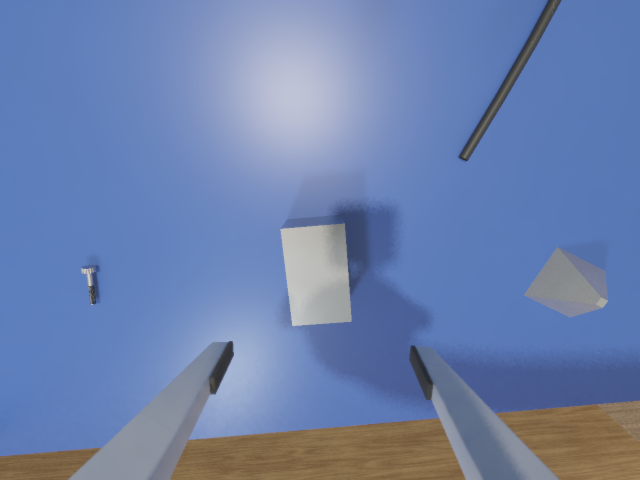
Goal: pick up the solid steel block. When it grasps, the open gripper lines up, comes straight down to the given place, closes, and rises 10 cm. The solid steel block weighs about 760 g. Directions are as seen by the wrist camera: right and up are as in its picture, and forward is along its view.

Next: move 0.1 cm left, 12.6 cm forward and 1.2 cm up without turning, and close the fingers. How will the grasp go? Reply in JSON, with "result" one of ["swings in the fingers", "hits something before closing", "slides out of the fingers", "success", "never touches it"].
{"result": "success"}

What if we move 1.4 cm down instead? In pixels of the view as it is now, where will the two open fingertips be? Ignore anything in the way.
(233, 387) and (409, 391)

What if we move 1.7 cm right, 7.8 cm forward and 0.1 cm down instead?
(298, 304) and (400, 306)
